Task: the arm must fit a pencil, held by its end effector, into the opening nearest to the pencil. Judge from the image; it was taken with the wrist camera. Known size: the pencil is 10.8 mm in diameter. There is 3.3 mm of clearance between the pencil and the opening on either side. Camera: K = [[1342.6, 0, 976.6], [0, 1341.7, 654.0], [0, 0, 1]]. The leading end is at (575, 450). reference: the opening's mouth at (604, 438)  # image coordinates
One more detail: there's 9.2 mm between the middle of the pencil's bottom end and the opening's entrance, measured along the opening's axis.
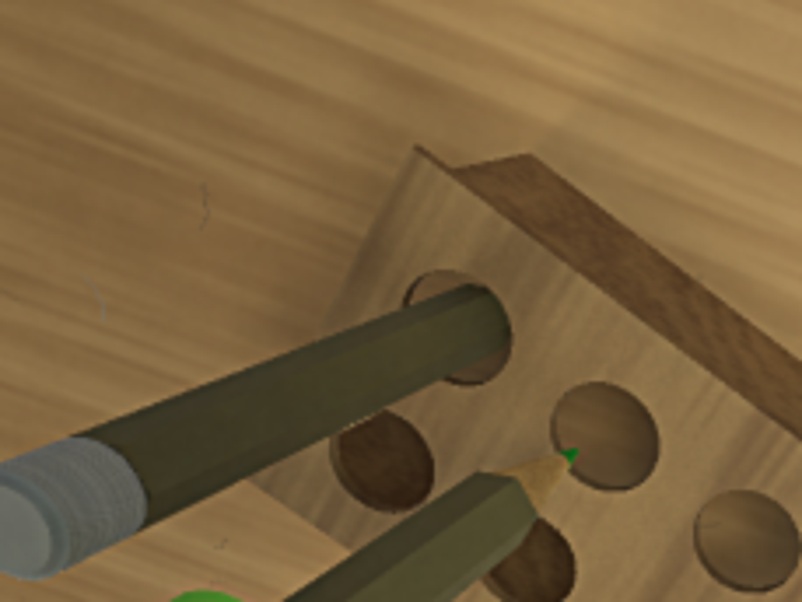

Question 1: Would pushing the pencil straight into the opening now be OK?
Yes. It's lined up and straight, so guide it straight in.
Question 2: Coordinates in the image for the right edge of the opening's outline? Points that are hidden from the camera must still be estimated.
(659, 440)
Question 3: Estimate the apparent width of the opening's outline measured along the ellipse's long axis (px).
119 px
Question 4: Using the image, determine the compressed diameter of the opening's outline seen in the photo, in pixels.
101 px
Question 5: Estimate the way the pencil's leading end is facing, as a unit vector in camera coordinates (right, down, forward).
[0.12, -0.43, 0.90]
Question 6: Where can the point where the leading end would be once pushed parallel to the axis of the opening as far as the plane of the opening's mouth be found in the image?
(599, 433)
